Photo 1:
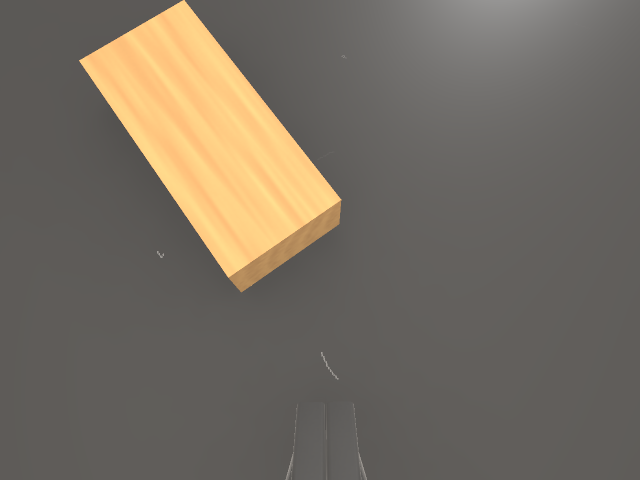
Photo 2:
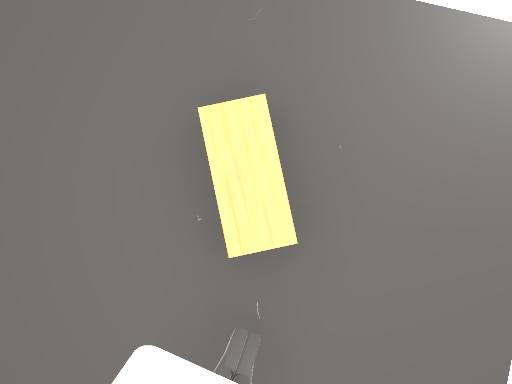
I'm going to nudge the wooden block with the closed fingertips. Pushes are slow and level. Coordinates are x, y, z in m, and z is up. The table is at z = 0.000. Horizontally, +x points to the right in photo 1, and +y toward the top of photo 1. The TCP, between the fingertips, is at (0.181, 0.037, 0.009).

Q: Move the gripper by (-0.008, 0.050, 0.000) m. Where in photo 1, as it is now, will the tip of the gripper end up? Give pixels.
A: (293, 211)

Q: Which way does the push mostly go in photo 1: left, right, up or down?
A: up

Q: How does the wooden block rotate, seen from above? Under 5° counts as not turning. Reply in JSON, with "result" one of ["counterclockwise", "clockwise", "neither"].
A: {"result": "counterclockwise"}

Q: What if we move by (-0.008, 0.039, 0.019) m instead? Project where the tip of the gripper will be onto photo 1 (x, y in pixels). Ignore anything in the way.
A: (288, 234)
